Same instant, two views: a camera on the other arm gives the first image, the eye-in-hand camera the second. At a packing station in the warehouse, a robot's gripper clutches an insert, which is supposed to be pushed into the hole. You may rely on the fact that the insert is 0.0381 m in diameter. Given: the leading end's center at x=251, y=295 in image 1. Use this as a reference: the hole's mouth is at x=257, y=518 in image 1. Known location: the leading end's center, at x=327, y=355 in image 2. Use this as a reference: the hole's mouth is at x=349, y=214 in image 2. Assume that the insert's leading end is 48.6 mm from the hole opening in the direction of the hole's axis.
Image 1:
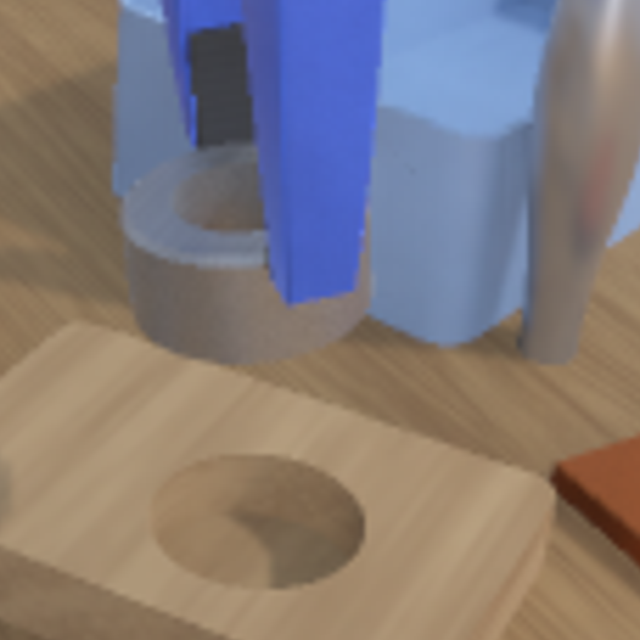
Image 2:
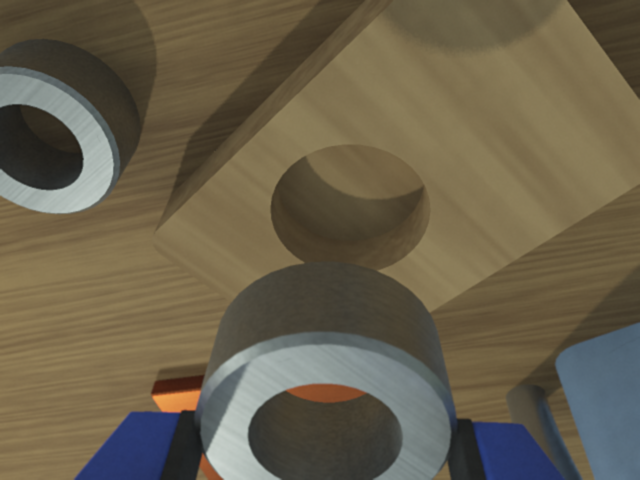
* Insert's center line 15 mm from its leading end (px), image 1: x=244, y=212
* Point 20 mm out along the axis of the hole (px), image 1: x=264, y=425
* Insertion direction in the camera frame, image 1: [-0.11, 0.81, 0.58]
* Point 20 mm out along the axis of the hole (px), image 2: x=349, y=269
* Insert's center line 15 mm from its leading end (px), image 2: x=325, y=424
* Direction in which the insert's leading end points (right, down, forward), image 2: [0.03, -0.51, 0.86]
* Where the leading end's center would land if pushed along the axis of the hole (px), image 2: x=334, y=196
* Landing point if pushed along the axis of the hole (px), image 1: x=234, y=535
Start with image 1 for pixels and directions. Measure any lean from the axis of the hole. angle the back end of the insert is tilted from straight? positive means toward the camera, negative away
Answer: +2°
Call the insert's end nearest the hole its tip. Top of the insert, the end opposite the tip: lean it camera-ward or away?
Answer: Away
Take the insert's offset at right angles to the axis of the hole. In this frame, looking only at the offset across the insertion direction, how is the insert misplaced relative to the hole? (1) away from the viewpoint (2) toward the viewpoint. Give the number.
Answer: 2
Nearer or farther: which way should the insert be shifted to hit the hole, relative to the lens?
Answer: Farther
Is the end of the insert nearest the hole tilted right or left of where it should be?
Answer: right
